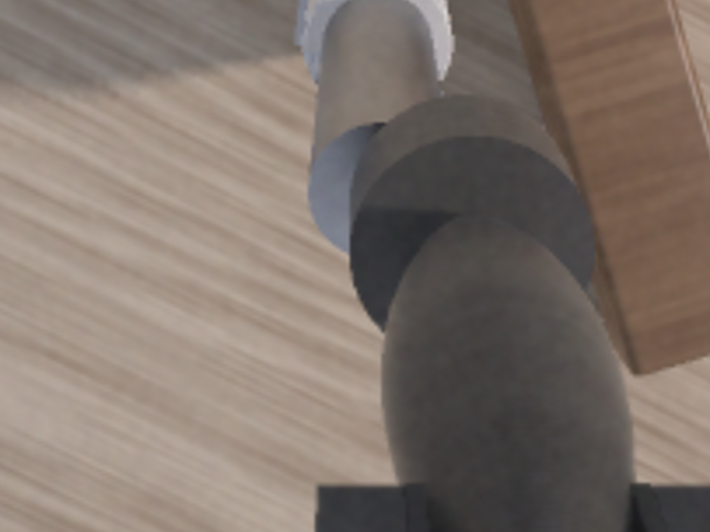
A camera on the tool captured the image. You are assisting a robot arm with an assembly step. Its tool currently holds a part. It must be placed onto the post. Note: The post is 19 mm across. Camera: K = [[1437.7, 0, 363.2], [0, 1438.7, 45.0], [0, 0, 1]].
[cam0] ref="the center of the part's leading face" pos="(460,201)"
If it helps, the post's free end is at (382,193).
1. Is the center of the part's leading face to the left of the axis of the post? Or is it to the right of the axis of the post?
right

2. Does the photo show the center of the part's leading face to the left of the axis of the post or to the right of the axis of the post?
right

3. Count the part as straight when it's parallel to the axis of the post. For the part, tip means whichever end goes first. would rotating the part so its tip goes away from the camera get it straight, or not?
no

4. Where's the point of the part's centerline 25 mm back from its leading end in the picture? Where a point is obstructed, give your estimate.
(477,280)

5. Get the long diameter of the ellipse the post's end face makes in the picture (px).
150 px

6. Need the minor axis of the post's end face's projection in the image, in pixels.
139 px

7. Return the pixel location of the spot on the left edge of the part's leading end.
(350,213)

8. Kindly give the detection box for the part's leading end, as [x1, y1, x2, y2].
[349, 94, 572, 305]

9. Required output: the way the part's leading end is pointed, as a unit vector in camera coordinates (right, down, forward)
[-0.01, -0.23, 0.97]

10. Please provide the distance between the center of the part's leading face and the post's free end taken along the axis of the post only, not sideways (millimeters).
3 mm

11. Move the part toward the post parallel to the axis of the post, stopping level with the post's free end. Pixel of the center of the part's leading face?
(459,193)

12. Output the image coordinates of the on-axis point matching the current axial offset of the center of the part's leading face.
(383,202)
